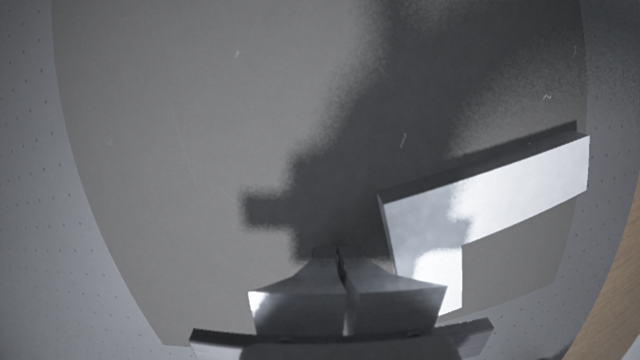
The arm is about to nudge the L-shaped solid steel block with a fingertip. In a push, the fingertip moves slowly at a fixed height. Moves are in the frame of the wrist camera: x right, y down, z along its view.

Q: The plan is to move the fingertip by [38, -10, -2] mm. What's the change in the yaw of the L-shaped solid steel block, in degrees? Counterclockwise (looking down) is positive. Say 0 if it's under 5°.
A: 0

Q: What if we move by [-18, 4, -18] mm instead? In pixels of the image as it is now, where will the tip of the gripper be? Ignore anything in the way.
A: [290, 286]

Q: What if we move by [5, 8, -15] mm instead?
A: [352, 293]

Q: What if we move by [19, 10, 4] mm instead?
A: [377, 279]
